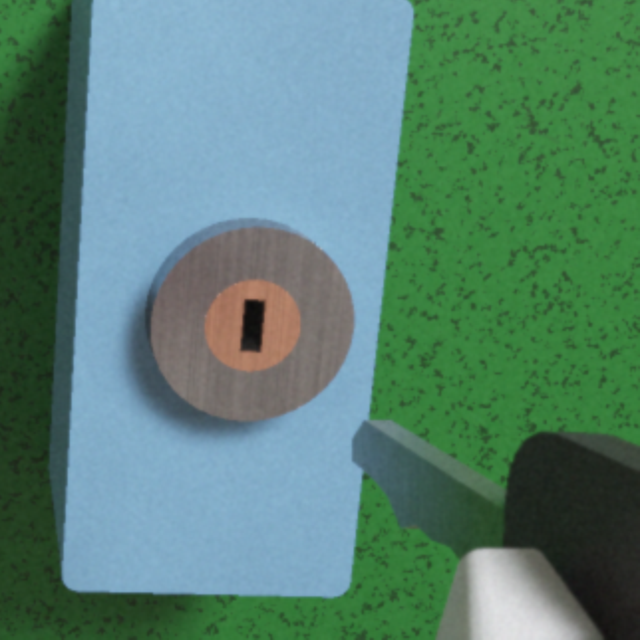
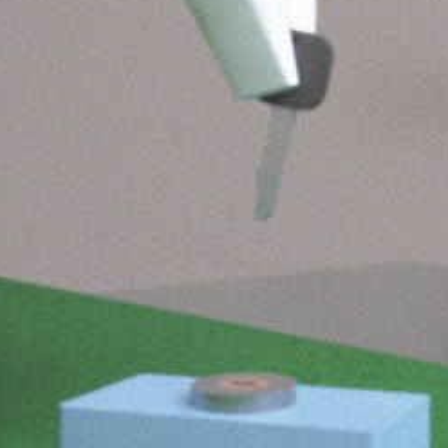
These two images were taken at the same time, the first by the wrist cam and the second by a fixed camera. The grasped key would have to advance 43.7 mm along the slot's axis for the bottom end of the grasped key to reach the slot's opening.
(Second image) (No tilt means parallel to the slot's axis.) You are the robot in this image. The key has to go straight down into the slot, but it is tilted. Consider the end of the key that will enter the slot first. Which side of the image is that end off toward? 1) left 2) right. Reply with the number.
1
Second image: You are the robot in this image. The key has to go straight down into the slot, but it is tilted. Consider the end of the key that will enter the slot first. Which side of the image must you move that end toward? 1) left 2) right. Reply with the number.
2
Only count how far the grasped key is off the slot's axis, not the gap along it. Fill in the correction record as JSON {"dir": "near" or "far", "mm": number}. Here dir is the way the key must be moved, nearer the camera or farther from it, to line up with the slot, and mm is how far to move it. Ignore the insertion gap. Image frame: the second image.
{"dir": "far", "mm": 1}
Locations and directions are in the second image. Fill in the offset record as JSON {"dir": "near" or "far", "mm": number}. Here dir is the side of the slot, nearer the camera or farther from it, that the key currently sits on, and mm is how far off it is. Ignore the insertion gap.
{"dir": "near", "mm": 1}
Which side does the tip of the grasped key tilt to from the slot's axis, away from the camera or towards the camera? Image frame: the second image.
away
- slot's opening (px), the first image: (252, 325)
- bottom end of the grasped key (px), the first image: (365, 450)
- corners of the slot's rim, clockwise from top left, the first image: (244, 299), (265, 299), (261, 352), (239, 351)
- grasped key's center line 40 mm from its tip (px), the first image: (600, 620)
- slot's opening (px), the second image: (243, 383)
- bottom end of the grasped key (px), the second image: (258, 220)
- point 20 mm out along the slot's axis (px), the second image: (245, 308)
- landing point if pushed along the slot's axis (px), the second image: (253, 384)
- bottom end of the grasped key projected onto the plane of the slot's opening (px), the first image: (255, 305)
